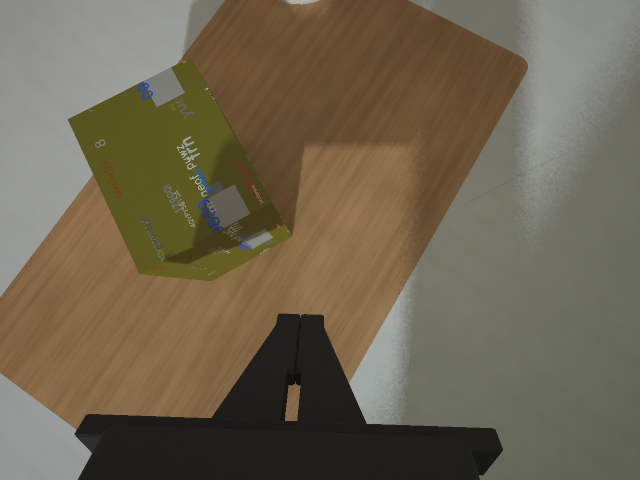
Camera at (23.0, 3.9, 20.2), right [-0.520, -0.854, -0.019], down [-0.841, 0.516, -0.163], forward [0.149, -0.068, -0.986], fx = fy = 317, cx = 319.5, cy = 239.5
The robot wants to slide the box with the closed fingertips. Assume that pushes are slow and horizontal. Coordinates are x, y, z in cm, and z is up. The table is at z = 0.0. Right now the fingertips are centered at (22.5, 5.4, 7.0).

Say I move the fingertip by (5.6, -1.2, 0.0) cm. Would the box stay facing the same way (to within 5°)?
No

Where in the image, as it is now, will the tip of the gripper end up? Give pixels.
(259, 192)

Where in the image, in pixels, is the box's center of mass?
(203, 189)

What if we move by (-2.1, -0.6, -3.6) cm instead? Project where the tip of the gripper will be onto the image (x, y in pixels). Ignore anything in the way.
(338, 343)

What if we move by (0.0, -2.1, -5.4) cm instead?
(338, 292)

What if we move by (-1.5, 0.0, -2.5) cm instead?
(321, 343)

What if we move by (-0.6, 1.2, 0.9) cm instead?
(279, 352)

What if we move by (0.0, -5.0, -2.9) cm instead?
(389, 262)

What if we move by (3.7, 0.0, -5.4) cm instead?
(275, 256)

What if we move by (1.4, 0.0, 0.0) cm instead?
(283, 290)

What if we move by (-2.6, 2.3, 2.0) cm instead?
(277, 432)
